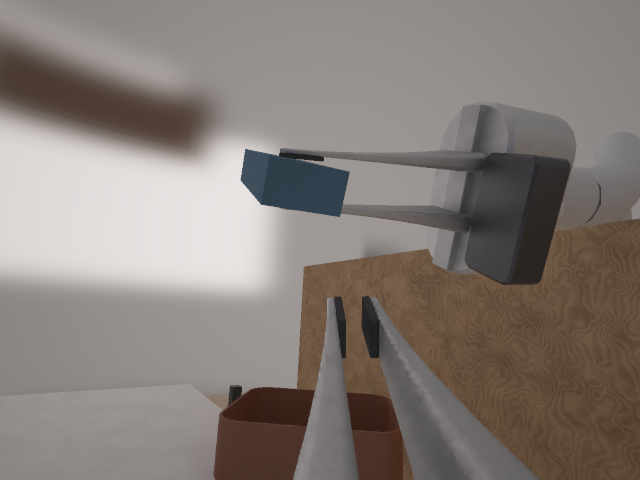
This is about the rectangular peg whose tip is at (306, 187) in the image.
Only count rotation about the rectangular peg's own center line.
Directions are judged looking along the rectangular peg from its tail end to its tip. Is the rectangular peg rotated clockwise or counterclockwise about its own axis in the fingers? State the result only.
counterclockwise
